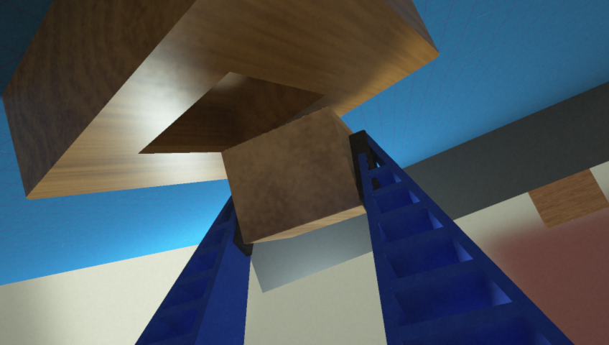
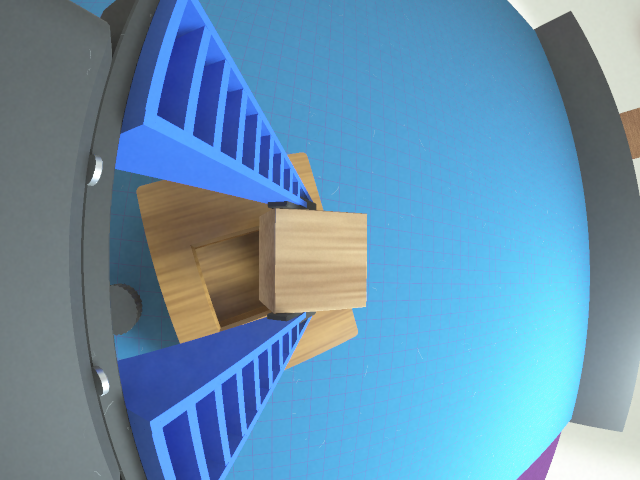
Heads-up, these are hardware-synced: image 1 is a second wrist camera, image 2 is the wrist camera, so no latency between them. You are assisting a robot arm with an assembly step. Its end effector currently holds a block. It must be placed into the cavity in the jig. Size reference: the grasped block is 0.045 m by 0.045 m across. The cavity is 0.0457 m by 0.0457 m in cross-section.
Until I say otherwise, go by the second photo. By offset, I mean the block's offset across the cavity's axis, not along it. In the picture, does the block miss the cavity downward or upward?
It misses upward in the picture.

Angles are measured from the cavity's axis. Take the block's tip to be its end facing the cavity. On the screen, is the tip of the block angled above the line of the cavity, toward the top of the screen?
Yes

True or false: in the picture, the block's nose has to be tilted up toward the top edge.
False

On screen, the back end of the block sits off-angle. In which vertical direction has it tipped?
Down

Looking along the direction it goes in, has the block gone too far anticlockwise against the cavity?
No

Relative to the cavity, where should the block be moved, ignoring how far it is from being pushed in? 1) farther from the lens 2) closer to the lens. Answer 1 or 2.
2

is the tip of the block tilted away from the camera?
yes

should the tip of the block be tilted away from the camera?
no
